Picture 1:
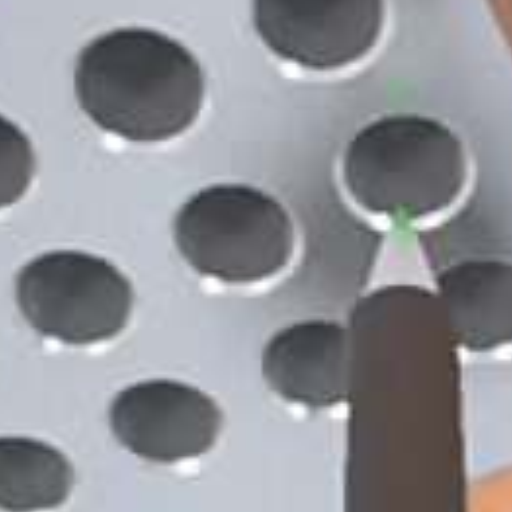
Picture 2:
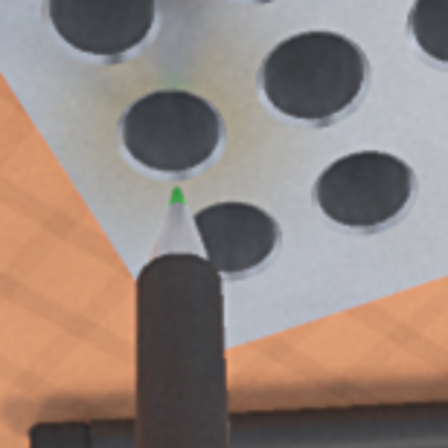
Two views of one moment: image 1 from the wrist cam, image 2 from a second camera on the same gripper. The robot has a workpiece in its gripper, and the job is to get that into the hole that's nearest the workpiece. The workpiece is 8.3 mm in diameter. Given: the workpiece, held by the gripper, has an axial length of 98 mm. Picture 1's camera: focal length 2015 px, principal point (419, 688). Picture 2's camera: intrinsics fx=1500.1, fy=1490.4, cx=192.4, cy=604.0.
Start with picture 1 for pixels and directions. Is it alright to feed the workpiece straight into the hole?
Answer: No. Move the workpiece 1.2 mm away from the viewer. Then slide it straight in.
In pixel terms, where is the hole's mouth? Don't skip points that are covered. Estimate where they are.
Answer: (405, 173)
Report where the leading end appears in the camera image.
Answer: (399, 212)
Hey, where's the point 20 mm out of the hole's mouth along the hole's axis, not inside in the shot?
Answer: (409, 334)
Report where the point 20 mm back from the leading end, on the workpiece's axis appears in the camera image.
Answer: (403, 382)
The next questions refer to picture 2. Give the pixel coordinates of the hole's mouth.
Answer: (171, 136)
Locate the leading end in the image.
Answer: (177, 189)
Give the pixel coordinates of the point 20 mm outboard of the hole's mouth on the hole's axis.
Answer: (173, 269)
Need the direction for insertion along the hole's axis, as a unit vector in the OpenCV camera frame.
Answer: [-0.02, -0.82, 0.58]
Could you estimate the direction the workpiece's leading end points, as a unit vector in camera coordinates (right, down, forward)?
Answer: [-0.02, -0.82, 0.58]
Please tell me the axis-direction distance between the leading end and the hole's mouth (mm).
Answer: 6.9
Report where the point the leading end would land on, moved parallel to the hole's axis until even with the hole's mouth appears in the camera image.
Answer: (176, 146)
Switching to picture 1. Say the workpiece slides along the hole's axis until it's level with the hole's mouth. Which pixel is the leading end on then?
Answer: (398, 160)
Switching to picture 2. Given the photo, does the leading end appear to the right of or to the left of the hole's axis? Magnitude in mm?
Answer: 0.5 mm right
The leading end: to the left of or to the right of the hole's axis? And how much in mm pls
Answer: 0.5 mm right
